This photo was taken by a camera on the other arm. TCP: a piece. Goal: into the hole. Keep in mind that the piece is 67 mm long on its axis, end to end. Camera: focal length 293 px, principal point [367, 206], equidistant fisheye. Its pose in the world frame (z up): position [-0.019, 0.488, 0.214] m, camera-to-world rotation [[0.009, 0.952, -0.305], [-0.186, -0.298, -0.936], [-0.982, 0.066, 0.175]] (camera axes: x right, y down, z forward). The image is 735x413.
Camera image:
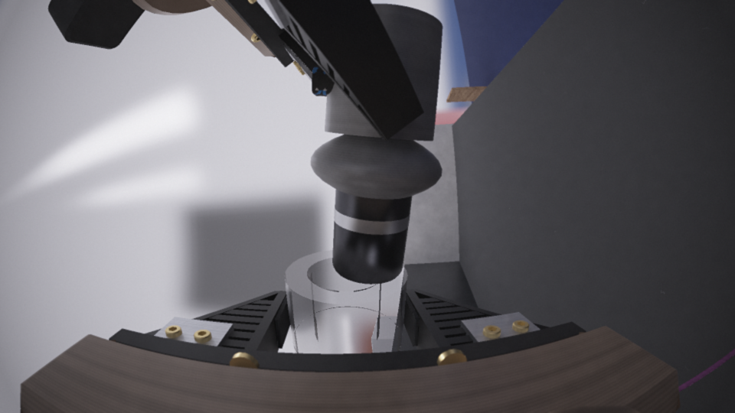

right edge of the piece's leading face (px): [400, 268]

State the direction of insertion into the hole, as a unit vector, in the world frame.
[0.86, -0.50, 0.12]
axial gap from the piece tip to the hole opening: 2 mm
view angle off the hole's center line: 64°
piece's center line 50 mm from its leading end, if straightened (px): [369, 87]
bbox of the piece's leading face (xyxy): [334, 252, 400, 284]

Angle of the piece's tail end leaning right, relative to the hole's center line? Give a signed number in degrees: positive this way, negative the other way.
+4

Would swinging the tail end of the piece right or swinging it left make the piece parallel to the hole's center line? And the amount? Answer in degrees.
left, 4°
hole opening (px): [345, 271]
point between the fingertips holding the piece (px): [390, 128]
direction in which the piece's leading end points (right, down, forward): [-0.08, 0.95, 0.29]
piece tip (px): [367, 266]

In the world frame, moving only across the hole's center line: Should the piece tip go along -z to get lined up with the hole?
no

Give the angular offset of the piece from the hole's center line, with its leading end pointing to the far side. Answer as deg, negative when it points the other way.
+3

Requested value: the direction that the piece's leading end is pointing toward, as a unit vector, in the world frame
[0.82, -0.54, 0.19]
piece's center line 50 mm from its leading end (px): [383, 86]
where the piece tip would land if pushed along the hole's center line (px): [367, 271]
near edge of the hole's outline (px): [344, 289]
